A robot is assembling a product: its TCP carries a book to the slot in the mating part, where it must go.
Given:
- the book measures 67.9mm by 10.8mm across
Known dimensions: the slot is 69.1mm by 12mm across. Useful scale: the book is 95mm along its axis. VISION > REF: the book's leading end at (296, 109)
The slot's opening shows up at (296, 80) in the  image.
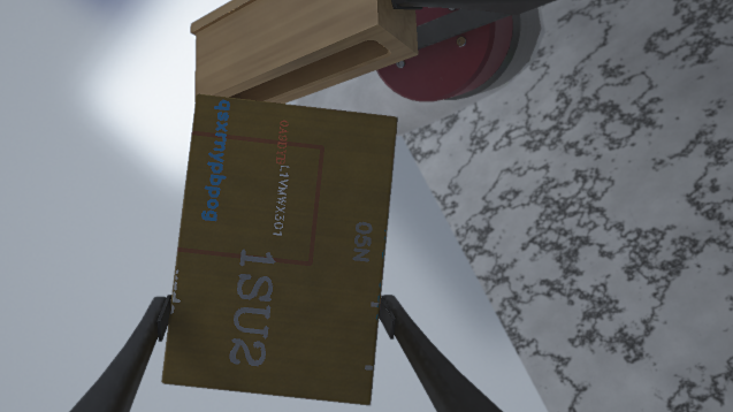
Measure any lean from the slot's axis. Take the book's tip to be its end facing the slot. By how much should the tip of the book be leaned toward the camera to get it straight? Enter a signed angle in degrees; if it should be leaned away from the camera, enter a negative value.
-6°
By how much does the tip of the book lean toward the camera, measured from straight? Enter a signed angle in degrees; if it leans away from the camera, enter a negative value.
6°
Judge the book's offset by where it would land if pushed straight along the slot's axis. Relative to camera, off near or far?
Near
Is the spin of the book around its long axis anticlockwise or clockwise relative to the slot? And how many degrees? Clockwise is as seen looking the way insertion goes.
Clockwise, 43°
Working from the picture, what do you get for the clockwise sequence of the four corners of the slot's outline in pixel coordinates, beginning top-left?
(217, 103), (371, 39), (391, 54), (239, 112)
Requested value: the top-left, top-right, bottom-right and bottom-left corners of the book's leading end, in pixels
(196, 93), (397, 116), (391, 124), (199, 102)
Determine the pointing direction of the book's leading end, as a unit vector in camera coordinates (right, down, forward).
[0.11, -0.99, 0.07]
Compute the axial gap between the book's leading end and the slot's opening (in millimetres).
13 mm
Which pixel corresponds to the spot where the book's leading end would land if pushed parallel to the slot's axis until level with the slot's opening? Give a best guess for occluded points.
(295, 74)
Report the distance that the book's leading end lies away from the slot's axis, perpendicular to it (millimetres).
5 mm
